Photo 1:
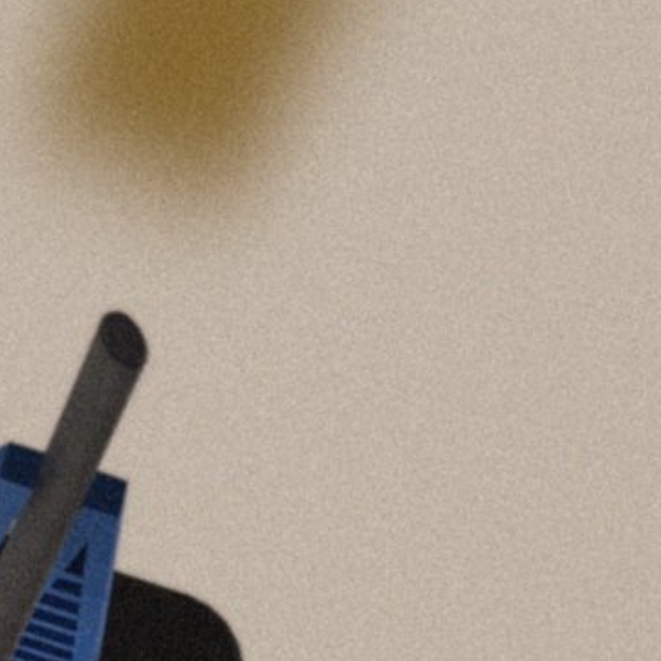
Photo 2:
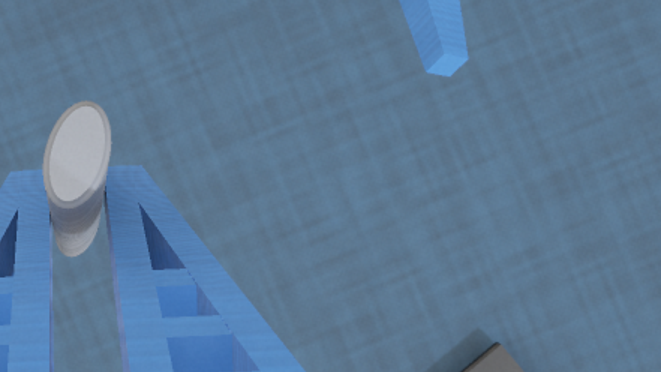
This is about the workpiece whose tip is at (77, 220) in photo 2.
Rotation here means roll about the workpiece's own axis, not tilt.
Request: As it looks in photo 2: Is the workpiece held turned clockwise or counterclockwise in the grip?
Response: clockwise
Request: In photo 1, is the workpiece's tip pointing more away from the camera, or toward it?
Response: toward
